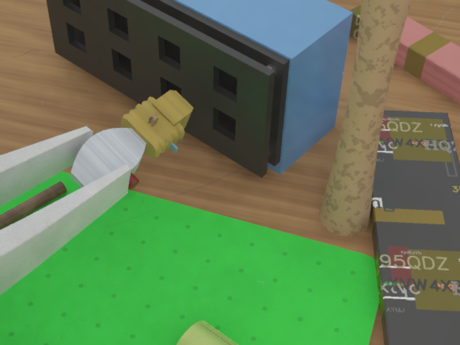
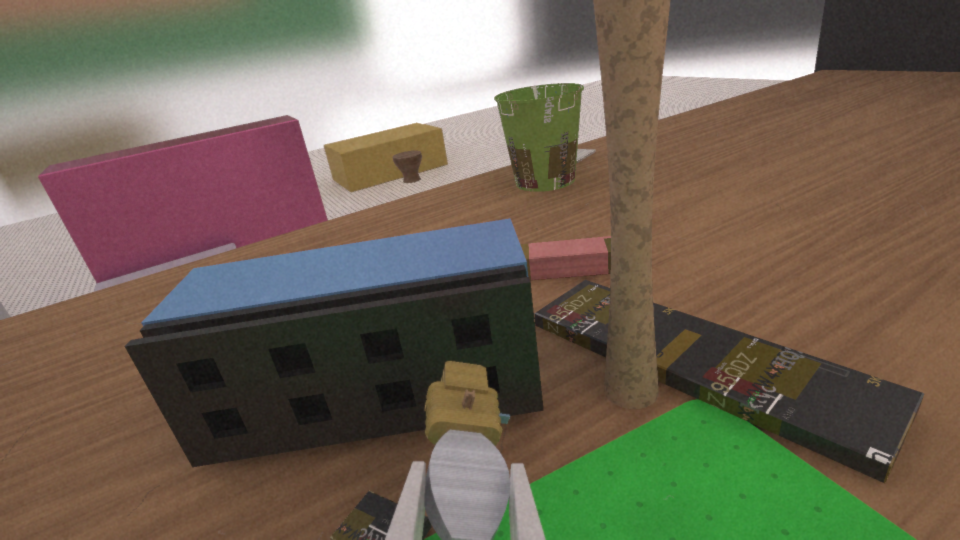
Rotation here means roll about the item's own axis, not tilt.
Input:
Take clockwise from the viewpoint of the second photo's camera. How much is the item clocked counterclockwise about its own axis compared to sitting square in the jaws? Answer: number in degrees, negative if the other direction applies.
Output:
-12
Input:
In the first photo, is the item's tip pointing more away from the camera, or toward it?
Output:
Away
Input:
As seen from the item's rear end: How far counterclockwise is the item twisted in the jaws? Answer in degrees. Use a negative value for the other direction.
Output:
-12
